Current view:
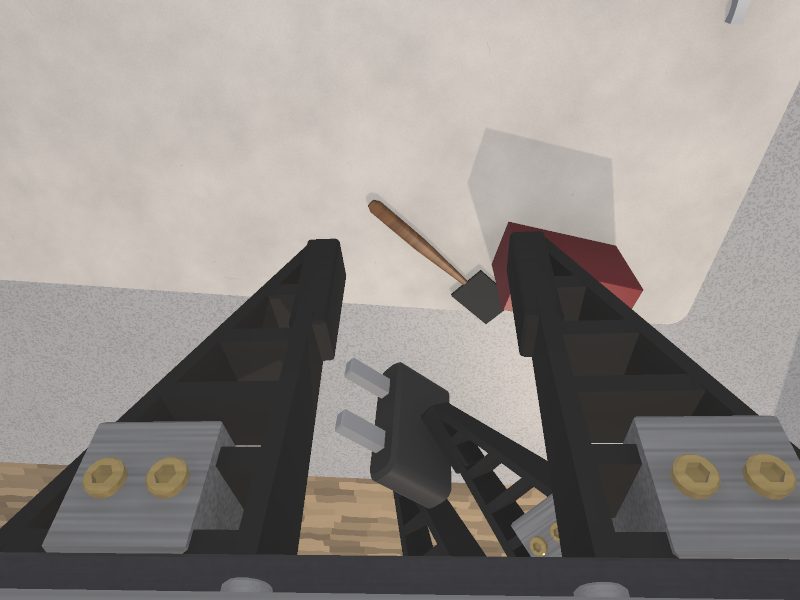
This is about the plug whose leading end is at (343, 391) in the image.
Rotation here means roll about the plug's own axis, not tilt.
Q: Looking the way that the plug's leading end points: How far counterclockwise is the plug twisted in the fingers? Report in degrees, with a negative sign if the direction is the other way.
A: +5.1
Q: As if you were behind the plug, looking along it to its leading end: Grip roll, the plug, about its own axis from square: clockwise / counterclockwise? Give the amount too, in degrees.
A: 5.1° counterclockwise
